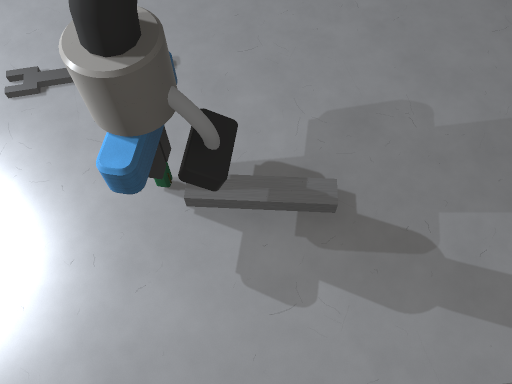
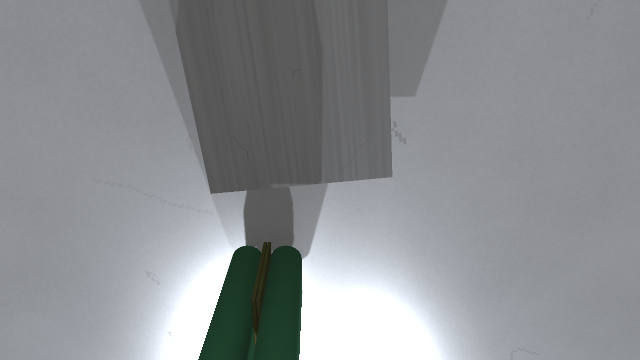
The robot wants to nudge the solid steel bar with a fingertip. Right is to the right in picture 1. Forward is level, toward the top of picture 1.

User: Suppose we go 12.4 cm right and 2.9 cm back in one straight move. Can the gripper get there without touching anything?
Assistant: No.
